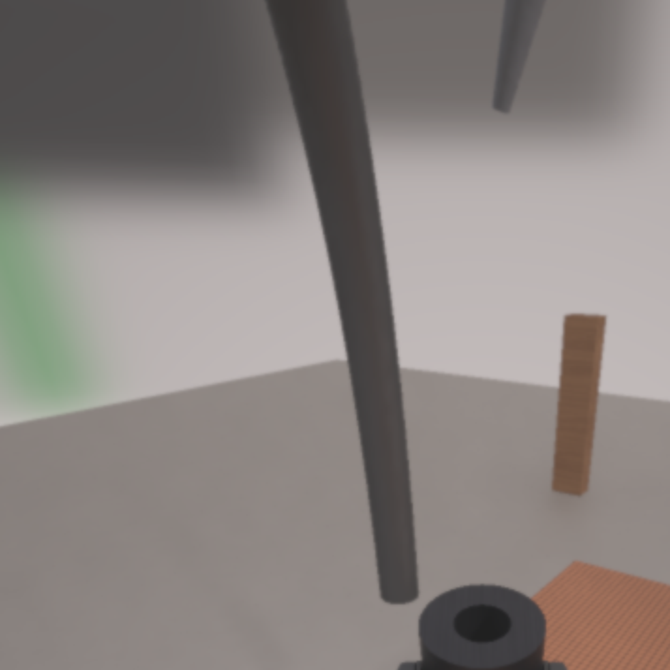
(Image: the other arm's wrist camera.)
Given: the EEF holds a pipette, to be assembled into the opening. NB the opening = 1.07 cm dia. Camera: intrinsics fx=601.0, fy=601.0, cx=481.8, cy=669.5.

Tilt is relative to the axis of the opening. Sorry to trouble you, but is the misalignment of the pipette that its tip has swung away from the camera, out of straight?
Yes

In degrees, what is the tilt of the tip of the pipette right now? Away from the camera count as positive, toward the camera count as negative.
+5°

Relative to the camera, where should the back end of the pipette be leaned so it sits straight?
Away from the camera

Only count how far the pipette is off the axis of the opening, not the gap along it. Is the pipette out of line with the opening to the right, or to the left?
right

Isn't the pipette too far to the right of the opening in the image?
Yes

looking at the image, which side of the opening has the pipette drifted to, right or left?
right

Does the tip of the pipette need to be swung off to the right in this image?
Yes.

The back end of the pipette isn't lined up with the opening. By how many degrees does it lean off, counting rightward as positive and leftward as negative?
+15°

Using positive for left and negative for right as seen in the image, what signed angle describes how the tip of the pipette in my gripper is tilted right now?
15°

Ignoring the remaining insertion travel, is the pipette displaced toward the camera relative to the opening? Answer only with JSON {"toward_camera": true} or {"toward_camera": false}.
{"toward_camera": false}

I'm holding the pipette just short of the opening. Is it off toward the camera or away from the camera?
It's off away from the camera.

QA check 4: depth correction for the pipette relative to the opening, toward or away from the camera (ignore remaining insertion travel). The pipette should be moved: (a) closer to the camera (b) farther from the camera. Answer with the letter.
a
